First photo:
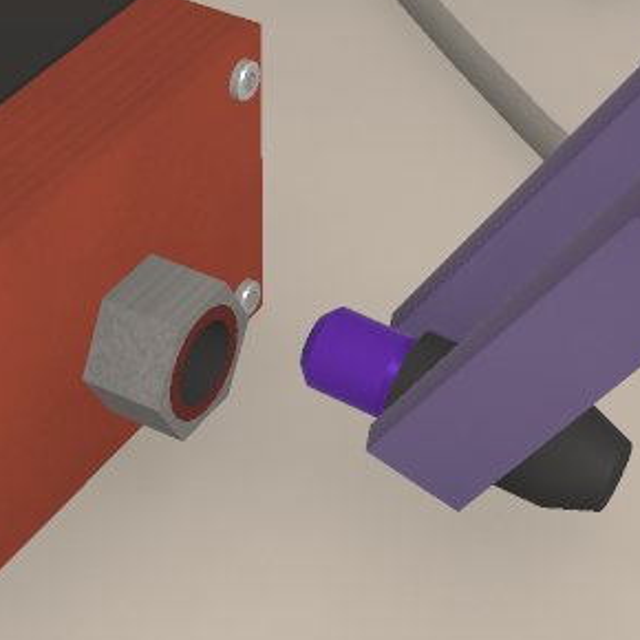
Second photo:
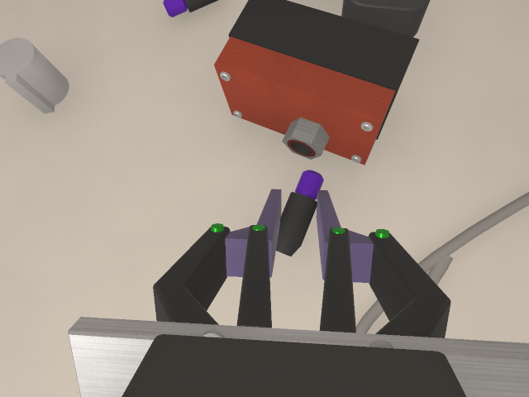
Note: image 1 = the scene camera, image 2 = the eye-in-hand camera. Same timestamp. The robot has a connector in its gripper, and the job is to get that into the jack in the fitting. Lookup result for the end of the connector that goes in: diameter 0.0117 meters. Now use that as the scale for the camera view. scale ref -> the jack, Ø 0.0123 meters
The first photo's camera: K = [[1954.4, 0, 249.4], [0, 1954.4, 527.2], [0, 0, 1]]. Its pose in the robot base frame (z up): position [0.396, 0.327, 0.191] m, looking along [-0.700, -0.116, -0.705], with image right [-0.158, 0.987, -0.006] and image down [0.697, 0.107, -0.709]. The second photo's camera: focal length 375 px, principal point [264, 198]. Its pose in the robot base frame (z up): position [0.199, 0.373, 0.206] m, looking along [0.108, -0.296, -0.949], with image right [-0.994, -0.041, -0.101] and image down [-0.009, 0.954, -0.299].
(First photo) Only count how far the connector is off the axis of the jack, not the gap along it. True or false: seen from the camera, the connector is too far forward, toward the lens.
False
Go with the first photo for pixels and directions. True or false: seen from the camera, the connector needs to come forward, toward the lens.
True
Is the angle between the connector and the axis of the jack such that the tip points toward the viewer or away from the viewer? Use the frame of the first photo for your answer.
Toward
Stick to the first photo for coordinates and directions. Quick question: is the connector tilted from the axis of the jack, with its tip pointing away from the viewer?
No
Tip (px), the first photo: [315, 341]
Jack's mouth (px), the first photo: [204, 363]
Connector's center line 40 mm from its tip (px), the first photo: [587, 464]
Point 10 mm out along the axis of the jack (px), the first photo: [268, 389]
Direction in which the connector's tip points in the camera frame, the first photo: [-0.86, -0.42, 0.29]
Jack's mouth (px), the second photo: [301, 148]
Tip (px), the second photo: [314, 173]
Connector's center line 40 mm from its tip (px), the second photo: [285, 245]
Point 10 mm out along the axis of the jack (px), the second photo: [293, 164]
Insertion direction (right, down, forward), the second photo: [0.43, -0.87, 0.23]
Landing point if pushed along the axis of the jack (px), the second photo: [322, 156]
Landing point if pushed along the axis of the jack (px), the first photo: [251, 317]
